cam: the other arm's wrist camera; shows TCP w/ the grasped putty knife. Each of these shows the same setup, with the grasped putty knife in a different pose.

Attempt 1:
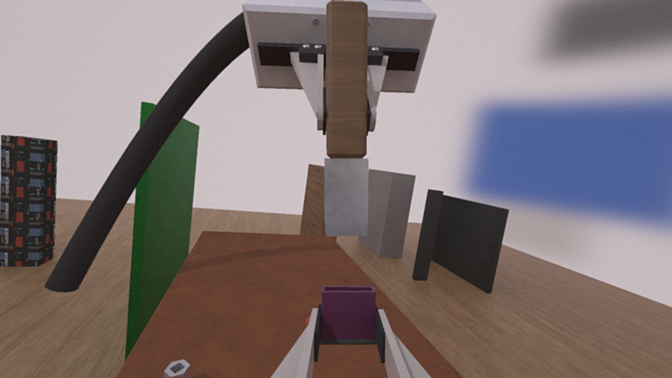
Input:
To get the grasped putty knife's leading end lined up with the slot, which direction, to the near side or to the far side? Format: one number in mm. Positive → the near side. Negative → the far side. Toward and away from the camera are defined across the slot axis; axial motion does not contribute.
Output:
-1.7
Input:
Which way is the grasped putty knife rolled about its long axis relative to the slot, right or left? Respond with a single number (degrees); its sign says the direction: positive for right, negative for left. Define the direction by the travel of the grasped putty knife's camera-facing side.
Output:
+2
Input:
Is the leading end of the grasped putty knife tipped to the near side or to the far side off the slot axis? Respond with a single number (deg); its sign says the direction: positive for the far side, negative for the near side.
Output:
0
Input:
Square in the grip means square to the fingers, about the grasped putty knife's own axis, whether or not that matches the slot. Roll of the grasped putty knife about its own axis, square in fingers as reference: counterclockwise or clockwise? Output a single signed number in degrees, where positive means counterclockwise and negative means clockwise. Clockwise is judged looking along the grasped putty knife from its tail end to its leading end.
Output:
0
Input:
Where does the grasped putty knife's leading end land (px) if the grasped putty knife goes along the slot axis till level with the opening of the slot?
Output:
[345, 290]
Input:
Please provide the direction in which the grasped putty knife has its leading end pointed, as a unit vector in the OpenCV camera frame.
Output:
[0.00, 1.00, 0.06]

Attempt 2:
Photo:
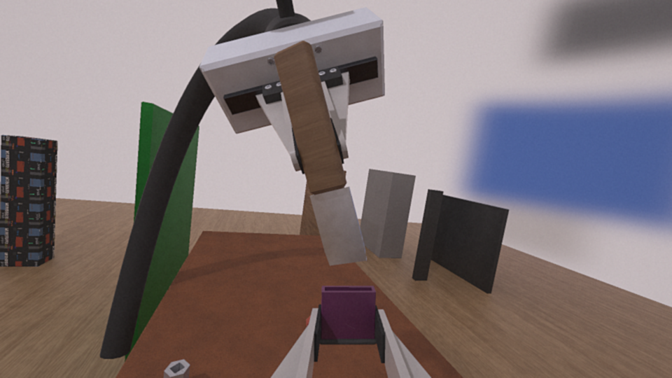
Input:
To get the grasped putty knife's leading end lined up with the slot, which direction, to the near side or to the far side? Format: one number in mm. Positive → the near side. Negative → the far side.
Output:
+2.4
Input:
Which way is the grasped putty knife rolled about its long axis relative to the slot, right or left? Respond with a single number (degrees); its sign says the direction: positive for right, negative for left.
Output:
-20
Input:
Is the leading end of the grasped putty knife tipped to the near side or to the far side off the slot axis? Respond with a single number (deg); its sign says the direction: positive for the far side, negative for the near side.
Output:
+1
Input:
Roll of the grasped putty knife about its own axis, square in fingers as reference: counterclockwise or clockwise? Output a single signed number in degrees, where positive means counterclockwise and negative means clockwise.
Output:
-20
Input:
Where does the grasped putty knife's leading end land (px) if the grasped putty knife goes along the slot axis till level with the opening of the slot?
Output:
[347, 286]
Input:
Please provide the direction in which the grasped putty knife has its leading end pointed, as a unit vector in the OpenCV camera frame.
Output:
[0.25, 0.97, 0.06]

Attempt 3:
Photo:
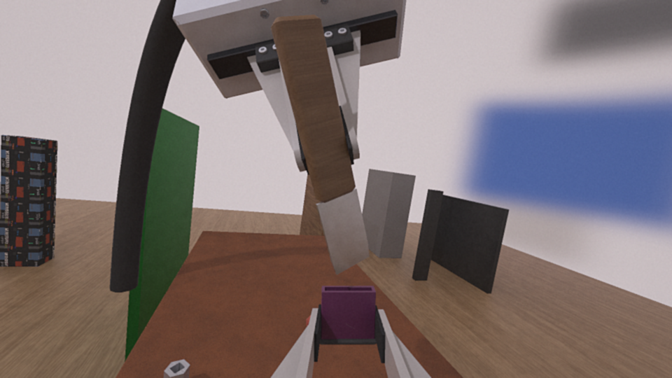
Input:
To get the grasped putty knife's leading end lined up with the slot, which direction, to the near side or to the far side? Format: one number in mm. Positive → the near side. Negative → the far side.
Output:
+0.7
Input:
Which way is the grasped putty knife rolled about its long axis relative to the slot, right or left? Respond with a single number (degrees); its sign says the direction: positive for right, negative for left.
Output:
+27
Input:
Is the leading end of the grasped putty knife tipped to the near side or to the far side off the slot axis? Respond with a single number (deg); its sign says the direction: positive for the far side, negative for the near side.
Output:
+16
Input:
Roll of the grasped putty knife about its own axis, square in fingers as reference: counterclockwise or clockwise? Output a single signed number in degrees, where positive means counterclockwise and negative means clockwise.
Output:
+27
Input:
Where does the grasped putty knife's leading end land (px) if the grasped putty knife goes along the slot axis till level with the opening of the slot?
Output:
[352, 288]
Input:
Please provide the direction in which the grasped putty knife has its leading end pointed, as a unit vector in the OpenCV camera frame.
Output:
[0.22, 0.93, 0.31]

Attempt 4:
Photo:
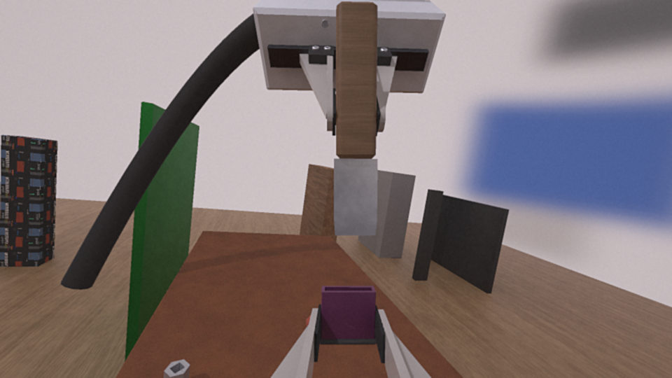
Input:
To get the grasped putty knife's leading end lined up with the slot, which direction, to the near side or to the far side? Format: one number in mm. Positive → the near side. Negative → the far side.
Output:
+0.2
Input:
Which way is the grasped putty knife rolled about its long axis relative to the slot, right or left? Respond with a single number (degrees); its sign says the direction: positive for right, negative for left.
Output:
0
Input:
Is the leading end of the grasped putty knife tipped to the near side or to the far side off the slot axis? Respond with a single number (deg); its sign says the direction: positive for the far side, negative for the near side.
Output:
+1
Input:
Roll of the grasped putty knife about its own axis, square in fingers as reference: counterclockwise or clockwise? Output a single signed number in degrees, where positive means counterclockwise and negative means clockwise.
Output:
0
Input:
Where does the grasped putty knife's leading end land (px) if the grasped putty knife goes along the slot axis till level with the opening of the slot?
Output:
[354, 289]
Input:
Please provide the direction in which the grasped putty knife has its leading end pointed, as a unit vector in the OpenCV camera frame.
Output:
[0.00, 1.00, 0.07]
